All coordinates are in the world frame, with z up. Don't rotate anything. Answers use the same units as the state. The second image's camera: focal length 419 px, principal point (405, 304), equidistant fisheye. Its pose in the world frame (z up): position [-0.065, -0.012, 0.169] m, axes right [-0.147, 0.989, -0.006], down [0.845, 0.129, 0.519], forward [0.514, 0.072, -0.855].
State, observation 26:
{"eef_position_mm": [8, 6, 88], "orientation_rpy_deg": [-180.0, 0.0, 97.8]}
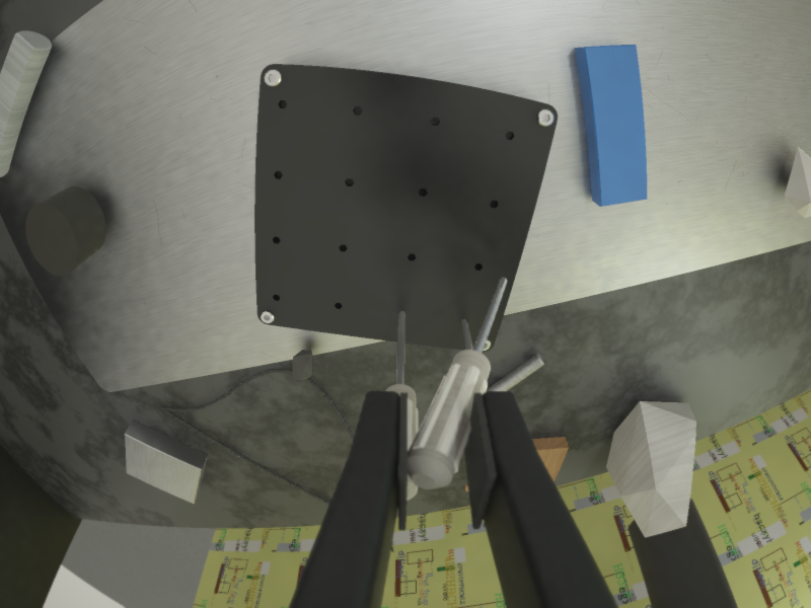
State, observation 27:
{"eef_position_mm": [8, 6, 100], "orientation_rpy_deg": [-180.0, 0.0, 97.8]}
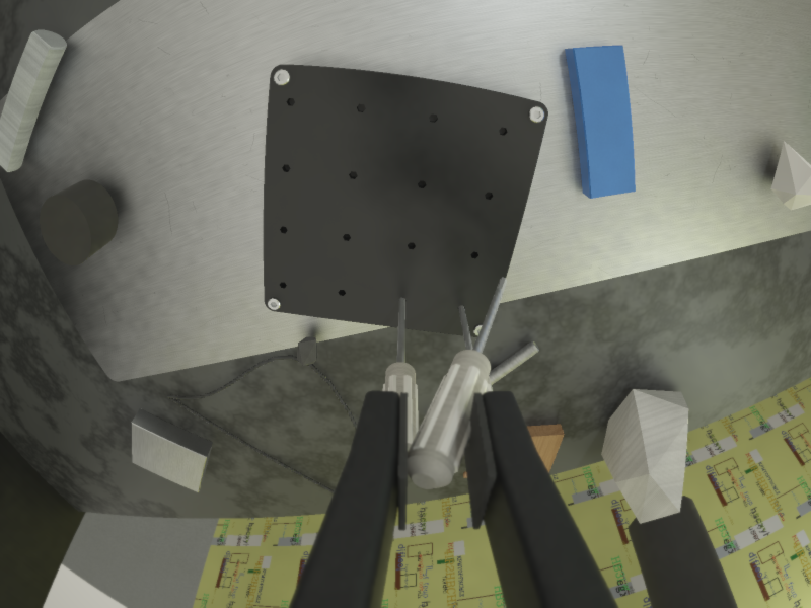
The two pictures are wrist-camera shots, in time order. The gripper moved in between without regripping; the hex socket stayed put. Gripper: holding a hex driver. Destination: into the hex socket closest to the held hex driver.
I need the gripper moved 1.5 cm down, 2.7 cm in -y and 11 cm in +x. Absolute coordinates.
[118, -21, 85]

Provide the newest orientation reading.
[-180.0, 0.0, 97.8]
